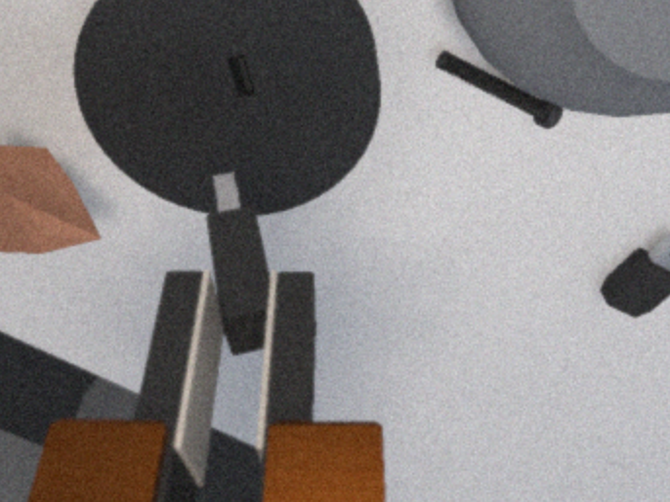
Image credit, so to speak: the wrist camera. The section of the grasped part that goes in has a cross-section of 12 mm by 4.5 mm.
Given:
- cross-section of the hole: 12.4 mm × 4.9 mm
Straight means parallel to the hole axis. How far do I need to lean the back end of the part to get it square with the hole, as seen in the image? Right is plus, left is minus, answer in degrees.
-19°

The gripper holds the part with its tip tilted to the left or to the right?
The tip is tilted to the left.

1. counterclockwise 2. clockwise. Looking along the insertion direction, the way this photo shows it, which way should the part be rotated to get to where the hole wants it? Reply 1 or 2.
1

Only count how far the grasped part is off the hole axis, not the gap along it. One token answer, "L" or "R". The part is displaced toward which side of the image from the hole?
R

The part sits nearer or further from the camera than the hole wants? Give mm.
Further, 9 mm.

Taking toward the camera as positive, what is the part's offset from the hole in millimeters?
-9 mm

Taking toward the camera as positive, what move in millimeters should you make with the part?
9 mm

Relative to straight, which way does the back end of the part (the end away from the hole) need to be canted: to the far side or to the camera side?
Camera side
